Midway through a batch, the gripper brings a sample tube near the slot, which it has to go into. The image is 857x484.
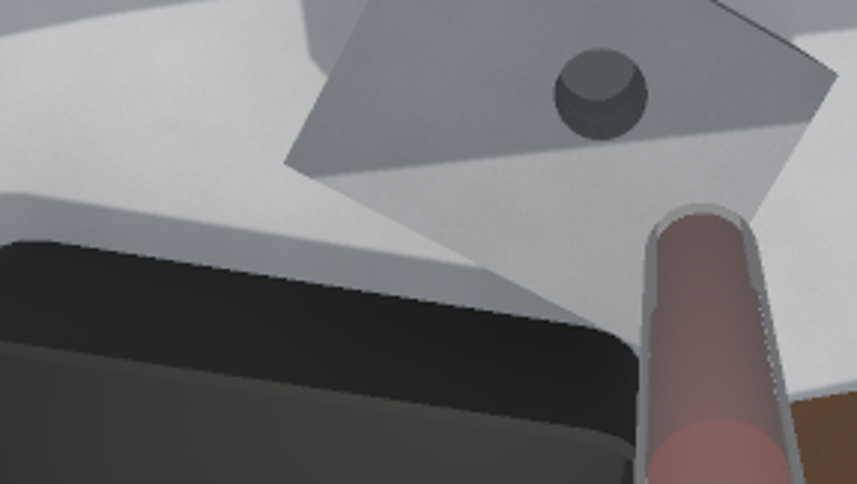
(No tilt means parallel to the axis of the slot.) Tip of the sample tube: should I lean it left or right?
Left.
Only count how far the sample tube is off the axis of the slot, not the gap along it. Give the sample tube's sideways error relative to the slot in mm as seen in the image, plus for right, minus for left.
+12.3 mm
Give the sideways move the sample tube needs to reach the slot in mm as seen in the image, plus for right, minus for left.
-12.3 mm
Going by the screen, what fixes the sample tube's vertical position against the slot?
Bring it higher
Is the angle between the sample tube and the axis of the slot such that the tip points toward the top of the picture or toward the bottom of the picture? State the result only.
Up
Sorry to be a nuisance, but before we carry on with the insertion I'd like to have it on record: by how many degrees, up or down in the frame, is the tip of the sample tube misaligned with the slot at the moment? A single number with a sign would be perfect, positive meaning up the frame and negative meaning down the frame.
+6°
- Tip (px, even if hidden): (701, 253)
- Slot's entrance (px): (600, 94)
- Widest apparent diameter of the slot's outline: 93 px
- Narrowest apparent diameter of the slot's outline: 91 px
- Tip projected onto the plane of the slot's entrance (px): (668, 159)
